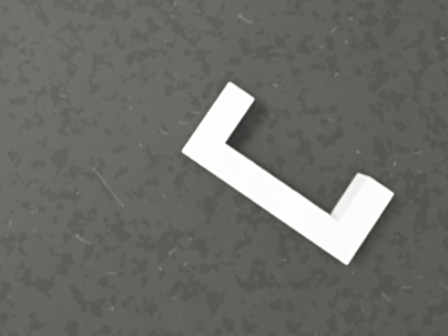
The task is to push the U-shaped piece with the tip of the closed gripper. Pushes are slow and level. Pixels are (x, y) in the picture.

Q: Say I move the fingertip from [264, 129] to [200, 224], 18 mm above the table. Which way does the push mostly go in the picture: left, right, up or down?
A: down

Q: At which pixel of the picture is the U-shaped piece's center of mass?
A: [278, 180]

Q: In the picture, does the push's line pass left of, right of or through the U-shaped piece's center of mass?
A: Left of it

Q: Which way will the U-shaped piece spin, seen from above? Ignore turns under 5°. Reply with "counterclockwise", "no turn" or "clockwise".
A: counterclockwise
